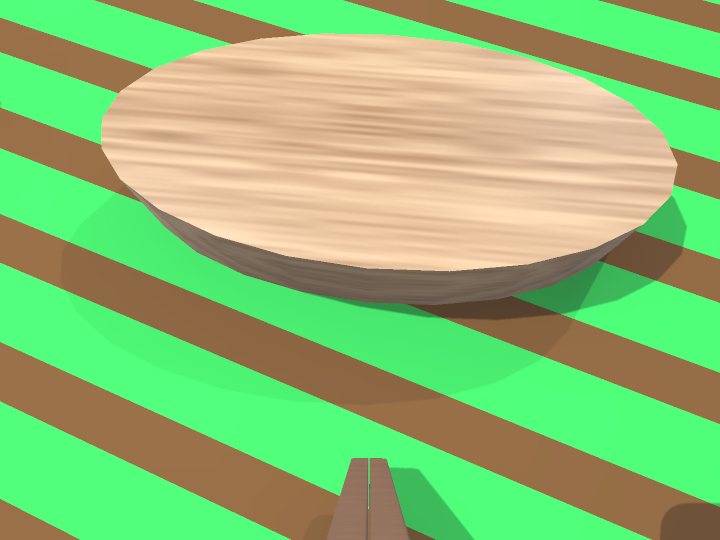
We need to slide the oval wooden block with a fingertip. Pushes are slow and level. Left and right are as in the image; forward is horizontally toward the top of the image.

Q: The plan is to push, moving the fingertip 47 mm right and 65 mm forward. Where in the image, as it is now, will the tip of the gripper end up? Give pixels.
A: (524, 234)

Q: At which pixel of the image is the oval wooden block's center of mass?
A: (379, 170)

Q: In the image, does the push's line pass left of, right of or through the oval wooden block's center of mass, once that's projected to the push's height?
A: Right of it

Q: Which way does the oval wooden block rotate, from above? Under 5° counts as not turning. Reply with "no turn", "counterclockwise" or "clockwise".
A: counterclockwise
